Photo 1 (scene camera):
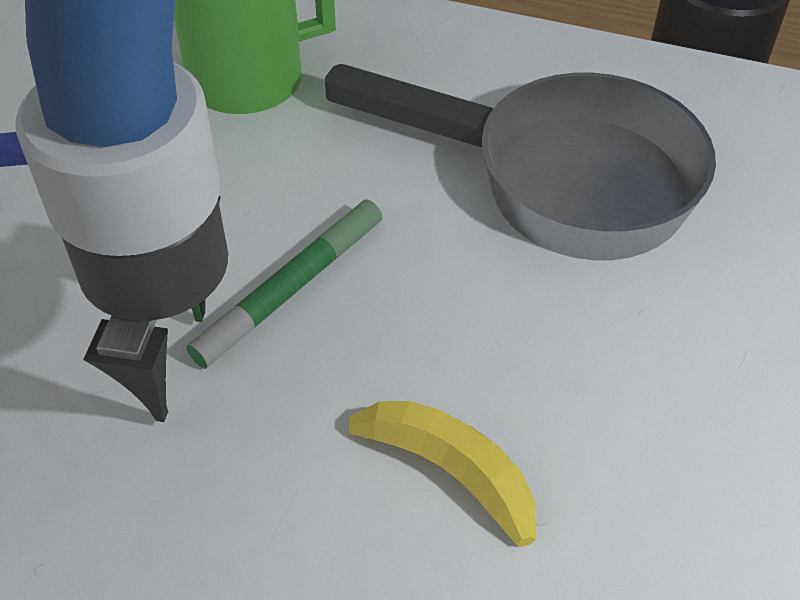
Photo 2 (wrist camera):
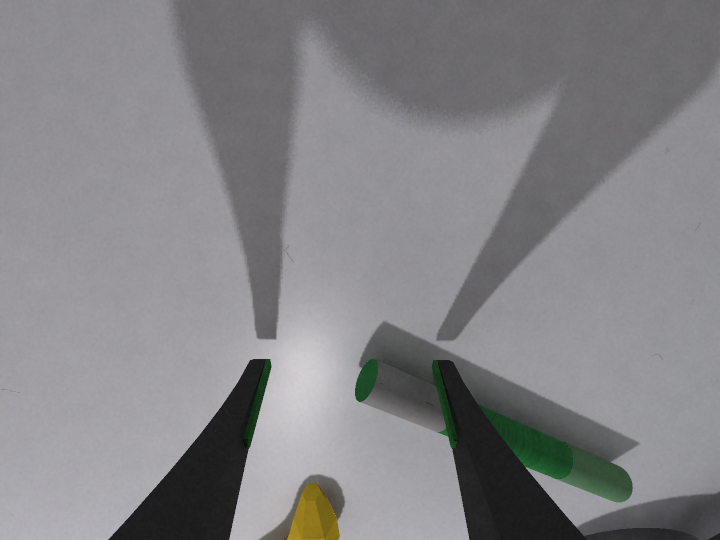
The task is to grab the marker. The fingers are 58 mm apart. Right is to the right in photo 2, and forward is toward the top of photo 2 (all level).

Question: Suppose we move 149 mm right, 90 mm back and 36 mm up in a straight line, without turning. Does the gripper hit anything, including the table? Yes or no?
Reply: No
